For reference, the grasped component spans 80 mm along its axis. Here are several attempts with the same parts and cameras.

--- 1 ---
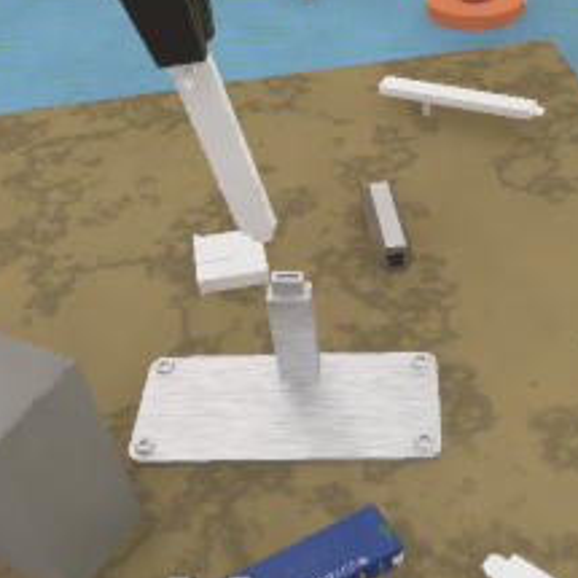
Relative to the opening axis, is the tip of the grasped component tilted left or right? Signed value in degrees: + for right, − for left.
11
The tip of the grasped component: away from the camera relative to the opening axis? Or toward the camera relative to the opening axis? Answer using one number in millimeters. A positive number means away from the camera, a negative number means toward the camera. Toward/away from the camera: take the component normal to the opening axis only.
5
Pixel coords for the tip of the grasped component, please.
(264, 241)
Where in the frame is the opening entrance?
(286, 276)

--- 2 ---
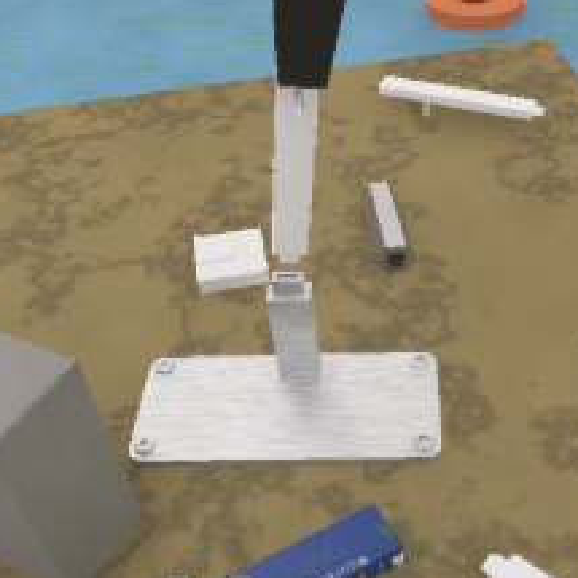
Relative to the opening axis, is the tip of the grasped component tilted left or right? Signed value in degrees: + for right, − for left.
-8
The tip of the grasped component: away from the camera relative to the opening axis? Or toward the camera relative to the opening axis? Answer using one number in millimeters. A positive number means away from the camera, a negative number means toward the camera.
0
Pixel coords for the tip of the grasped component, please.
(288, 263)
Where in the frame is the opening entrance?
(286, 276)

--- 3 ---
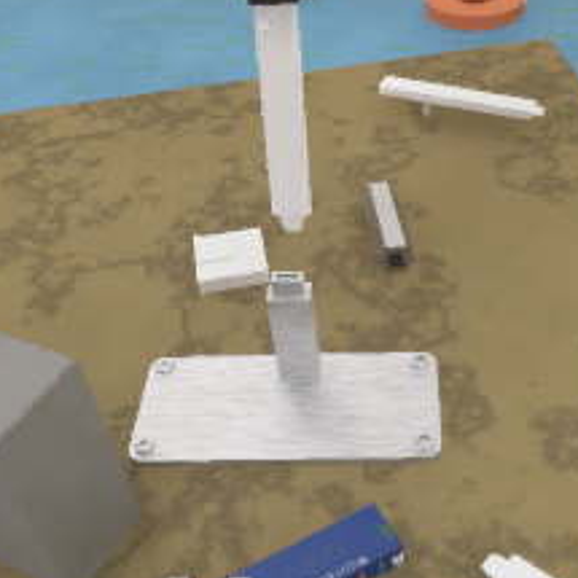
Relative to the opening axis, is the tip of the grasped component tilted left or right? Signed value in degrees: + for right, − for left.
-3
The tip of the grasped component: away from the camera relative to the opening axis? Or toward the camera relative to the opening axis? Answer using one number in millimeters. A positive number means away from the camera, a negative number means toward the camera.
-1
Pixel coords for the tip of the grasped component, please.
(293, 230)
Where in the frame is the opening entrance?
(286, 276)

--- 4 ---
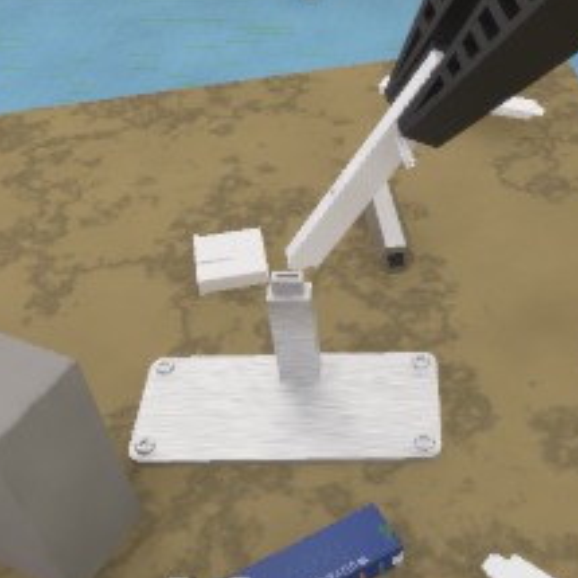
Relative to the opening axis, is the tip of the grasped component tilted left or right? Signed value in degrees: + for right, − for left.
-34
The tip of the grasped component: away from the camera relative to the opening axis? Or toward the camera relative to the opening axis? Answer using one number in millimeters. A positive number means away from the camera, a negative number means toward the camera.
0
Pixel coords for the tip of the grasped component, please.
(293, 268)
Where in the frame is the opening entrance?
(286, 276)

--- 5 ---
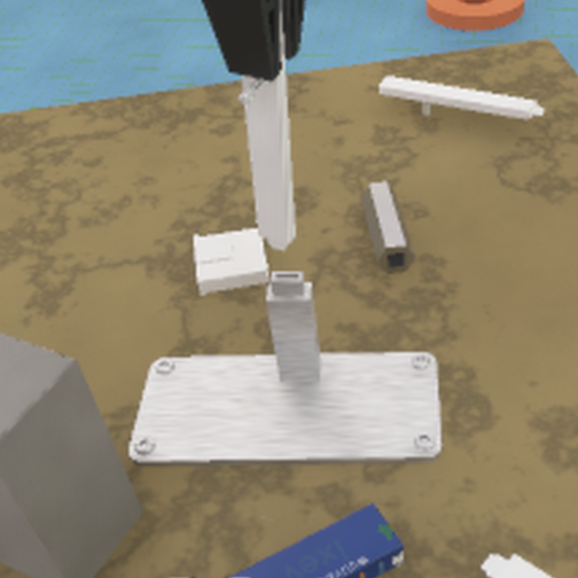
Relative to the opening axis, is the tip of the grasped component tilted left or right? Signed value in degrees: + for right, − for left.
-3
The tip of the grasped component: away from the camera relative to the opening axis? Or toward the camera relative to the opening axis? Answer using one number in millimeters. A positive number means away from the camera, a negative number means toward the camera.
7
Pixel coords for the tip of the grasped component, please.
(278, 248)
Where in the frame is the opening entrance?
(286, 276)

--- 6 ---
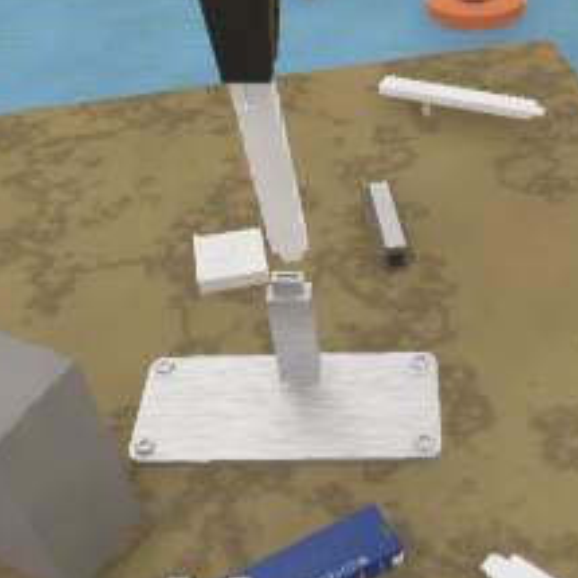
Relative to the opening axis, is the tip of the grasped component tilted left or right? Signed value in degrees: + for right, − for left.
4
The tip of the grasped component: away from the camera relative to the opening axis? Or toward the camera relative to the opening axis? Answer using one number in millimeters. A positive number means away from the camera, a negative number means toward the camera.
-3
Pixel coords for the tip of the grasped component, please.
(293, 260)
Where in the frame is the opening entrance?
(286, 276)

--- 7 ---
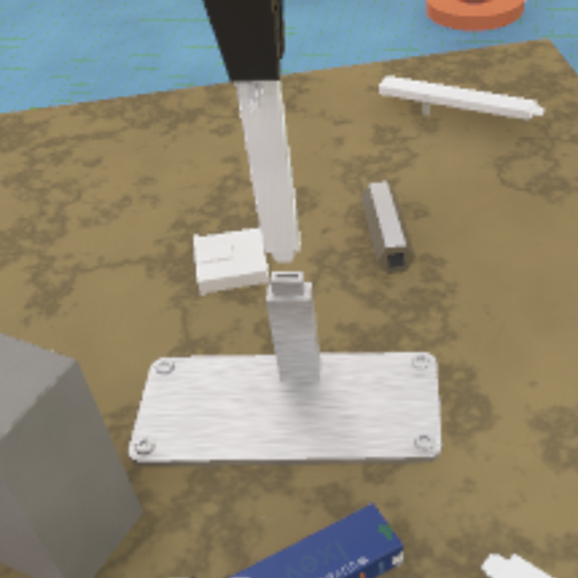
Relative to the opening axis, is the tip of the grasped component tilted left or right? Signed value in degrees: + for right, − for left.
0
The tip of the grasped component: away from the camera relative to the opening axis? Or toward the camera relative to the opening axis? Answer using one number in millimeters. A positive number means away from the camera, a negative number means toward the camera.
0
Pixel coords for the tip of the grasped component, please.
(284, 260)
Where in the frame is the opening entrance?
(286, 276)

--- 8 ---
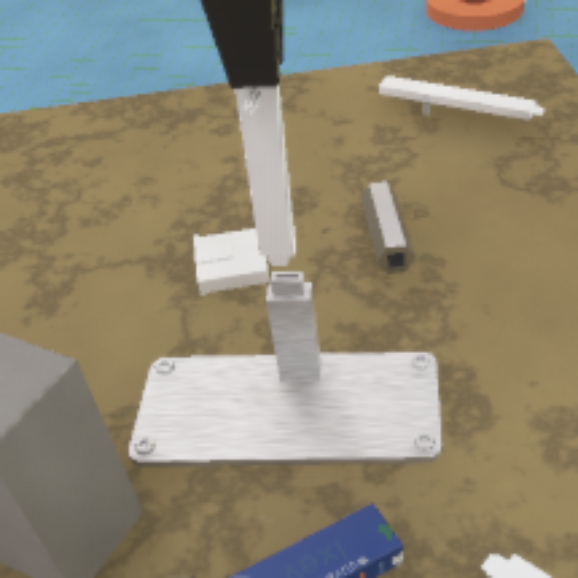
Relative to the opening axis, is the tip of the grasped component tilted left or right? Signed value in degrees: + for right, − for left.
-1
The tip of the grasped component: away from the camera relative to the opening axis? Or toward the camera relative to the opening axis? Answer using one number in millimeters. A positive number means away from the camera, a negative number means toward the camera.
2
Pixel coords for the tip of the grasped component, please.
(279, 265)
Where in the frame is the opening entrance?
(286, 276)
